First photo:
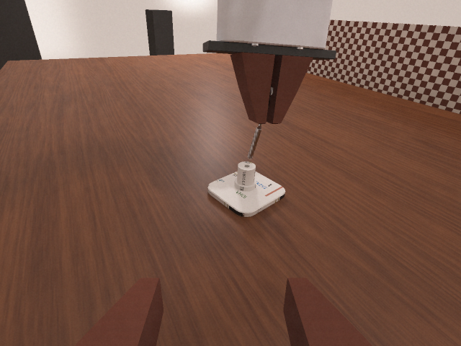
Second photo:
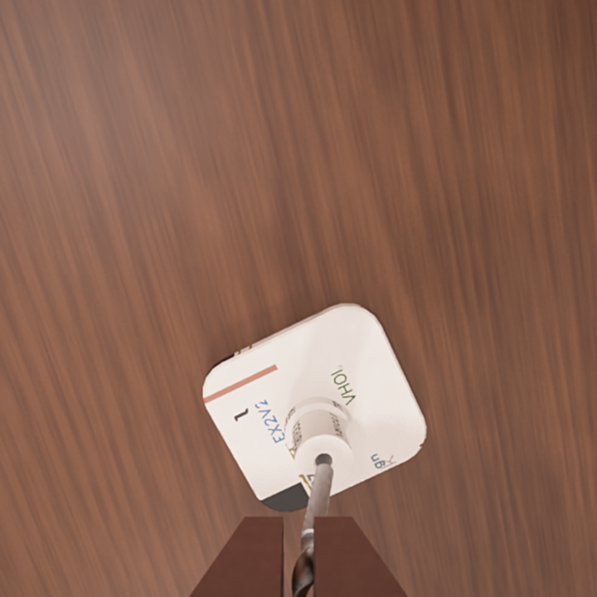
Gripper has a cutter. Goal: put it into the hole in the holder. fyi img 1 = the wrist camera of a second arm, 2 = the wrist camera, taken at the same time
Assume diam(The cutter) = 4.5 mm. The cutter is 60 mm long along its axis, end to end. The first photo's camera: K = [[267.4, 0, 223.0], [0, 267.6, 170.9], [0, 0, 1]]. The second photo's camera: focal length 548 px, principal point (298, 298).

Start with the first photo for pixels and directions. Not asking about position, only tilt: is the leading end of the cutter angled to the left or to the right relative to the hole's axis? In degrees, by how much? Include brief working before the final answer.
Leading end at (249, 157)
50 mm back along its center line: (267, 100)
If it were straight, that would be at (255, 99)
The difference has a component of 13.0 px to the right
At about 1.32 px/mm, that's 13.0 / 1.32 = 9.8 mm
Its tail end leans asin(9.8 / 50) = 11° that way, so its leading end points to the left
Answer: left, 11°

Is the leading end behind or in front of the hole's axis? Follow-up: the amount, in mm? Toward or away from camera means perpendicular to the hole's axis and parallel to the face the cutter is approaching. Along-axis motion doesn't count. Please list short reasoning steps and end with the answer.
The first photo: leading end at (249, 157), hole at (246, 165)
The second photo: leading end at (324, 471), hole at (324, 462)
Let g be the gap along the axis, d the offset away from the first photo's camera, and s the offset to the right in the first photo
s ≈ 1.8 mm
In the first photo it looks 6.9 mm out along the axis: 0.87 g + 0.49 d = 6.9
In the second photo it looks -0.3 mm across the axis (right is positive): -0.55 d - 0.84 s = -0.3
Solving: g = 9.2 mm, d = -2.2 mm
Answer: in front, 2.2 mm
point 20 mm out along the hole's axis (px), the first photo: (248, 145)
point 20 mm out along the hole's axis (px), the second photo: (333, 506)
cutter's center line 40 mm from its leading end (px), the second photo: (302, 586)
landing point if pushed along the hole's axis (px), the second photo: (321, 452)
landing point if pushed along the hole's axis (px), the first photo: (248, 167)

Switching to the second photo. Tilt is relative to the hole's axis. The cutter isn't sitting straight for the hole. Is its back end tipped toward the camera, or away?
Toward
